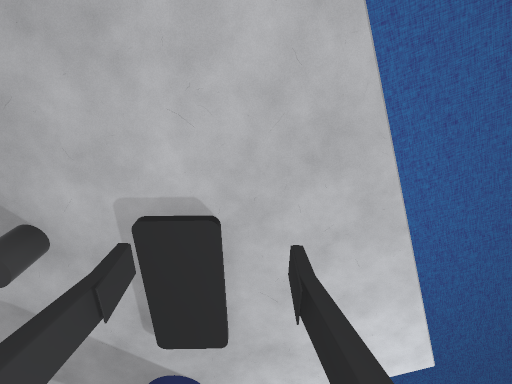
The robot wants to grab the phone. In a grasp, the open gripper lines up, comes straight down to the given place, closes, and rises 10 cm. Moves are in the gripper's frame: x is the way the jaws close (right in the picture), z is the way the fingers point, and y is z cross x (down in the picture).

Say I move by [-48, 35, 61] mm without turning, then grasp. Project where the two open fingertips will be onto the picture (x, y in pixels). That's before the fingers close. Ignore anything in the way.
[112, 246] and [221, 248]

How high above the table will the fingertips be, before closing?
17 mm

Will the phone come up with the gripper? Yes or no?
No
